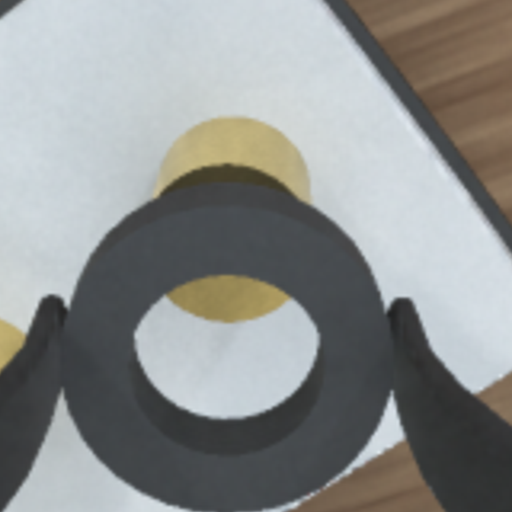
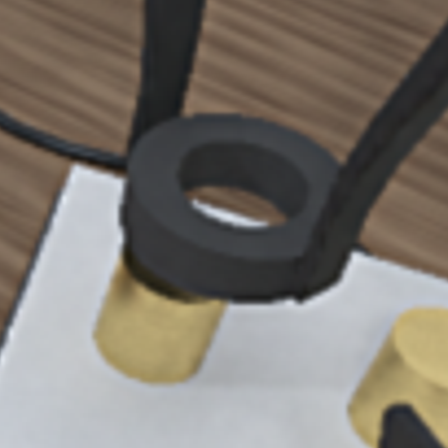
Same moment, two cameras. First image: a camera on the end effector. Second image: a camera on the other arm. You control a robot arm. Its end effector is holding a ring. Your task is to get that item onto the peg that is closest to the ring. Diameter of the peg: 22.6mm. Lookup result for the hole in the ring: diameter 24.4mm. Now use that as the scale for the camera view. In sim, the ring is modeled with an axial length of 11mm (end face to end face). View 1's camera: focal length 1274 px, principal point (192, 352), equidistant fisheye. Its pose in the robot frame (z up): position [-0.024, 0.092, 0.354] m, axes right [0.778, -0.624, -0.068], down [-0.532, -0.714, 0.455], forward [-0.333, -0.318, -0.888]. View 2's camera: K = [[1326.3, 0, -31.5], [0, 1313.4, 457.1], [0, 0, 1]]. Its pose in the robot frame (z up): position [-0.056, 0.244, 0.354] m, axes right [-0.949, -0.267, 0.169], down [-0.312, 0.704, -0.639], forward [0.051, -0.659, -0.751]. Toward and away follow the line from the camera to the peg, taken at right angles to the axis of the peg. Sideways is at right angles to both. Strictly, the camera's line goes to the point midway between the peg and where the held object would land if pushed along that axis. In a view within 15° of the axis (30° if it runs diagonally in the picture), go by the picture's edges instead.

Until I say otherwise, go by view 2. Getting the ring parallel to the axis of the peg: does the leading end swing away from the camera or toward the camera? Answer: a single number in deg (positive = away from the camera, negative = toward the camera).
-2
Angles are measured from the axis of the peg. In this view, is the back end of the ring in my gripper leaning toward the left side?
Yes
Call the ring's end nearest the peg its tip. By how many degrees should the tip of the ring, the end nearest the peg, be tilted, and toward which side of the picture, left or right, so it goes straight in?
4° to the left
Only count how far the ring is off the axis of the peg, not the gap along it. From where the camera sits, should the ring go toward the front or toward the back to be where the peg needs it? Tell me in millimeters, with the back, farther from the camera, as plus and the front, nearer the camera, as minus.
-9.3 mm
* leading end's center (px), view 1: (226, 335)
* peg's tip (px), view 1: (227, 245)
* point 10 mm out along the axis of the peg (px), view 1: (224, 275)
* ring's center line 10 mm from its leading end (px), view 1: (226, 365)
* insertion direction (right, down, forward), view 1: [0.07, -0.46, 0.89]
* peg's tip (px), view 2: (180, 262)
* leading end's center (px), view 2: (228, 228)
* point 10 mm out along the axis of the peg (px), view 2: (196, 221)
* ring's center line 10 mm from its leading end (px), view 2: (241, 186)
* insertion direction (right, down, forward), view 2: [-0.17, 0.64, 0.75]
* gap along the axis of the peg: 4.2 mm
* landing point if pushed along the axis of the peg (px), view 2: (221, 245)
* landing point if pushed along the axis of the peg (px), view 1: (228, 321)
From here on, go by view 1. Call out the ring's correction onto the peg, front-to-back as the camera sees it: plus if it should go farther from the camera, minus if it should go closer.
-11.0 mm
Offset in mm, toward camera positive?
-11.0 mm
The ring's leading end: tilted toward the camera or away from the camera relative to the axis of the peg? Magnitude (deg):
away, 5 deg
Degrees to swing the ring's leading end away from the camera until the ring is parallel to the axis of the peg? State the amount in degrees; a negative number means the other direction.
-5
